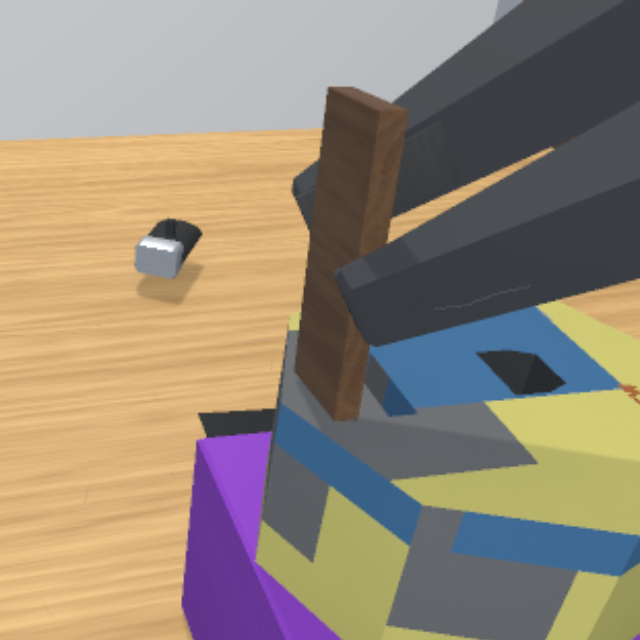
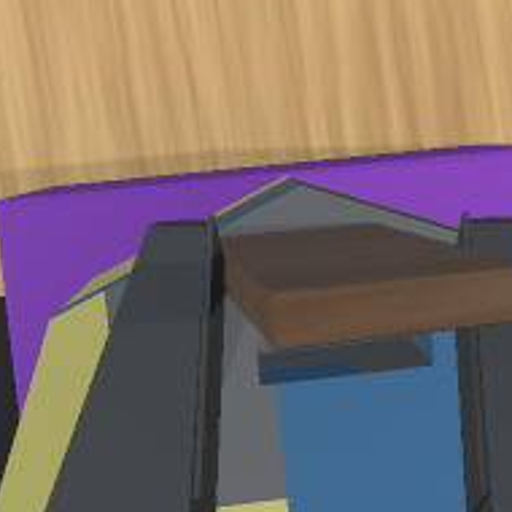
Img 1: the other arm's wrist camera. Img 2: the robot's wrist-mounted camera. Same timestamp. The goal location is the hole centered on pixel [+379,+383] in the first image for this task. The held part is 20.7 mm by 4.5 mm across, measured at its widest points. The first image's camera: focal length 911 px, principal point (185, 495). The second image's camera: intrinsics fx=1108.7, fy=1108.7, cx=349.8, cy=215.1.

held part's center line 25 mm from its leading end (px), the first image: (342, 261)
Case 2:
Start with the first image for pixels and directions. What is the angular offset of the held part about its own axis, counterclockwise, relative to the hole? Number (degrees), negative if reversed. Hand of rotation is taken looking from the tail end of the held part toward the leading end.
-1
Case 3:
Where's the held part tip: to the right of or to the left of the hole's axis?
left
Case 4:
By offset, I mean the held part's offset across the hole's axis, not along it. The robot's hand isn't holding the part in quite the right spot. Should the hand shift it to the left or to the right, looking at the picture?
It should shift it to the right.
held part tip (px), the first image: (324, 395)
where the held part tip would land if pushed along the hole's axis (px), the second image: (290, 246)
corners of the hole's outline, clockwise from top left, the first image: (343, 354), (370, 352), (418, 414), (389, 416)
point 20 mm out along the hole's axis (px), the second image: (364, 387)
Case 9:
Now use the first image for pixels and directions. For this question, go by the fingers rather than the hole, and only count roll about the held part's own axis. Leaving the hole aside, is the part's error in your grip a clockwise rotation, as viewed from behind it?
No
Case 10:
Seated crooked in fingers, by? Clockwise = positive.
-4°
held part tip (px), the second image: (291, 248)
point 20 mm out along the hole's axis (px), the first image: (401, 288)
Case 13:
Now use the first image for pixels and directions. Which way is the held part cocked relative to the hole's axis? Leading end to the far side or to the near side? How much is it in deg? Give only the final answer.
6° to the near side
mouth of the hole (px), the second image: (345, 352)
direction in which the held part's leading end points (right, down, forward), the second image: [-0.23, -0.06, 0.97]
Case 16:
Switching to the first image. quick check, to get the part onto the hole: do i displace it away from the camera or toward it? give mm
away from the camera, 11.7 mm
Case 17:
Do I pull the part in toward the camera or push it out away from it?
Push it out away from the camera, 11.7 mm.
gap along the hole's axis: 2.2 mm
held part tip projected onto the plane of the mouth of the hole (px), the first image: (322, 405)
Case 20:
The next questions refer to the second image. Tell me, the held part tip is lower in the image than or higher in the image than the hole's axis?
higher
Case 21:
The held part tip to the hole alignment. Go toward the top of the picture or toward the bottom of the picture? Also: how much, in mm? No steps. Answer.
13.5 mm down
